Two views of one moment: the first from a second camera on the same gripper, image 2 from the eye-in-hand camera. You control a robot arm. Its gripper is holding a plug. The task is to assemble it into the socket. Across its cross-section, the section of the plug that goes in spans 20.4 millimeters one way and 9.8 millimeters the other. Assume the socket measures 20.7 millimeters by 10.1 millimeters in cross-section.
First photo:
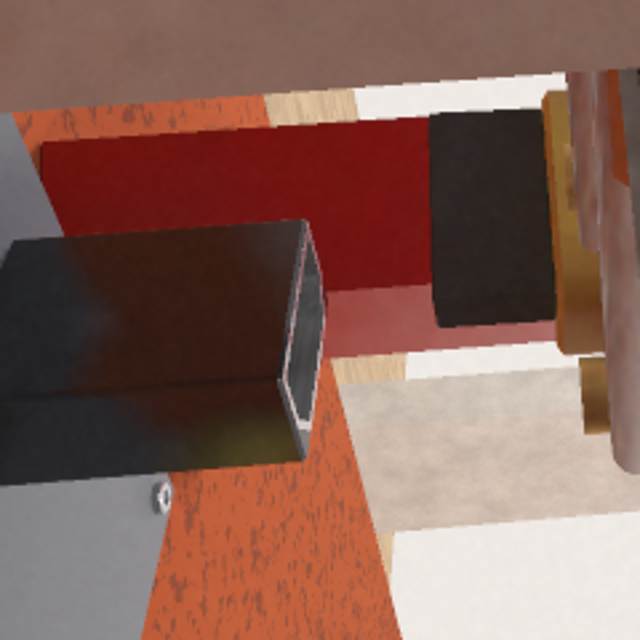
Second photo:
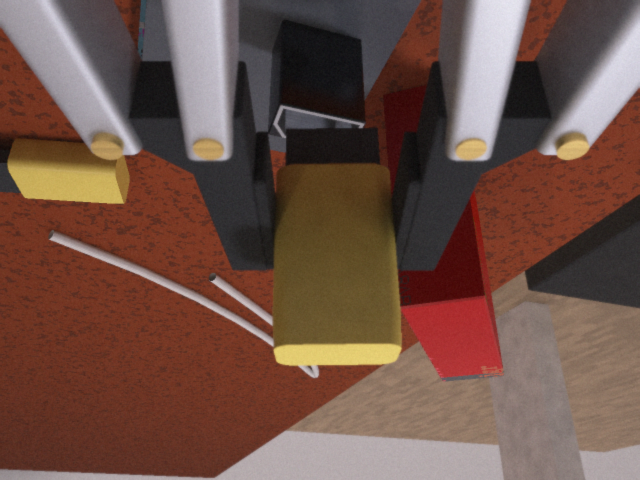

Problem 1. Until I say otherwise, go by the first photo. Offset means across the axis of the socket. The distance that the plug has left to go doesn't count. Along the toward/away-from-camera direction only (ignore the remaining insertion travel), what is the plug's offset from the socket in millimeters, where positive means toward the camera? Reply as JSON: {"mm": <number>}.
{"mm": 10.3}
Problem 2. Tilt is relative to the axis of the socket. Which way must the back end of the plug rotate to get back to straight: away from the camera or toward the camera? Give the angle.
Toward the camera, 2°
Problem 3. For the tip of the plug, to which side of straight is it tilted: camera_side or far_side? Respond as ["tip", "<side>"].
["tip", "camera_side"]
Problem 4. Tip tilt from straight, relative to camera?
2° toward the camera.
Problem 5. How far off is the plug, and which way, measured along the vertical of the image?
9.7 mm toward the top
